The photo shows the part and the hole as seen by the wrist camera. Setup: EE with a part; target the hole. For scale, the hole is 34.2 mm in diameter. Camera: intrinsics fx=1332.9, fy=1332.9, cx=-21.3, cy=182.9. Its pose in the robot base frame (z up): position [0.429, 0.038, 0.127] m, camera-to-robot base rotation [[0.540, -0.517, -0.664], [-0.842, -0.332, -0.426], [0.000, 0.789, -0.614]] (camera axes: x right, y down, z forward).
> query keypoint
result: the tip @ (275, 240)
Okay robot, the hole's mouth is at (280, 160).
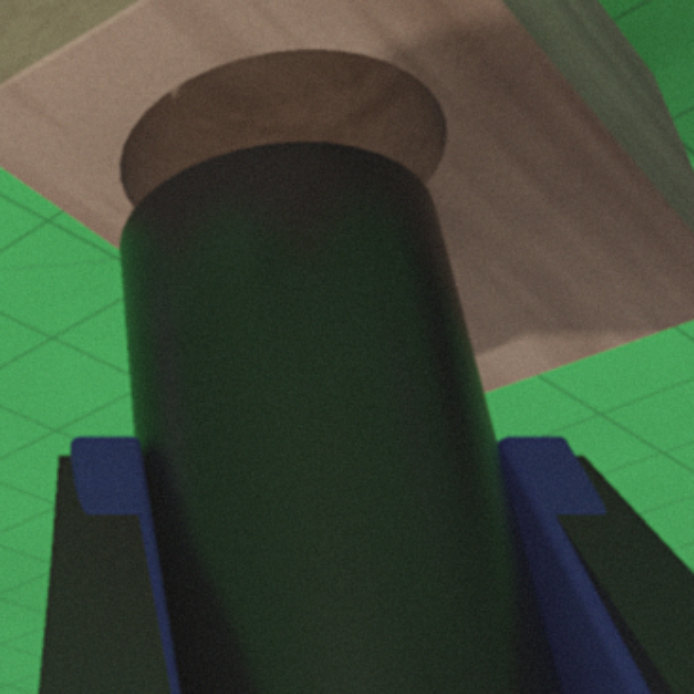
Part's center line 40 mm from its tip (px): (336, 605)
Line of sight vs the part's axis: 56 degrees
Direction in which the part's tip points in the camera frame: [0.00, -0.79, 0.61]
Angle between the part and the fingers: 23 degrees
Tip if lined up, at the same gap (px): (287, 201)
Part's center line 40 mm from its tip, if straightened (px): (336, 605)
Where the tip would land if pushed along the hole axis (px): (268, 200)
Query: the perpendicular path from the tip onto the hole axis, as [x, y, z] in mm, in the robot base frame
[6.0, 3.8, 0.0]
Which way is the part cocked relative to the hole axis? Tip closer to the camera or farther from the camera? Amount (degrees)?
0 degrees
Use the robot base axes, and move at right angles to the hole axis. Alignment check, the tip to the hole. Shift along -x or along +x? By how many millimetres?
+x, 6 mm
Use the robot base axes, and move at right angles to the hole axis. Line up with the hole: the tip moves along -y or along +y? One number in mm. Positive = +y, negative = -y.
4
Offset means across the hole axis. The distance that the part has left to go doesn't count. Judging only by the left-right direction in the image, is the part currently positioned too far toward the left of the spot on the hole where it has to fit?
Yes
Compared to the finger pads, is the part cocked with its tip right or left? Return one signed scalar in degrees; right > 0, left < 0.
0
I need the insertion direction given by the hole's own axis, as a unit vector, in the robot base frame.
[0.00, 0.00, -1.00]
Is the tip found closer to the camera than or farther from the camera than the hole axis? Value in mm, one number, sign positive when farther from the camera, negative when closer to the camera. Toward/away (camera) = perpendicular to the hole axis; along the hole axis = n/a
7
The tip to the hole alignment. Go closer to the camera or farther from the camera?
Closer
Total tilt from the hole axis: 0 degrees
